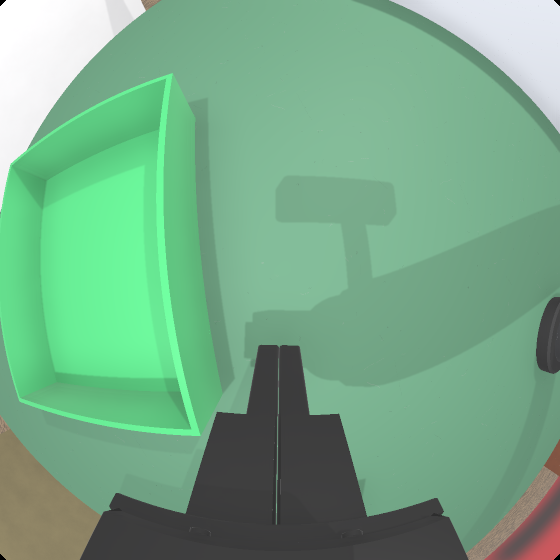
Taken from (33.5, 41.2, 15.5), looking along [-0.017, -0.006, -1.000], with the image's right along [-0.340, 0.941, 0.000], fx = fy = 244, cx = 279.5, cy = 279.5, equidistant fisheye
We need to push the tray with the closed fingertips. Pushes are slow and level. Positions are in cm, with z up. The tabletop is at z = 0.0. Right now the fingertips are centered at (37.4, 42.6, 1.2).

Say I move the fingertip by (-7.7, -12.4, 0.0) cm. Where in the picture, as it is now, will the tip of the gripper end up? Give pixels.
(150, 179)

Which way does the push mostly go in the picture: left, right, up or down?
up

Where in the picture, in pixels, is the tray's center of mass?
(84, 261)

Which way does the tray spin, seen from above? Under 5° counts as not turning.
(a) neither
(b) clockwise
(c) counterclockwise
c
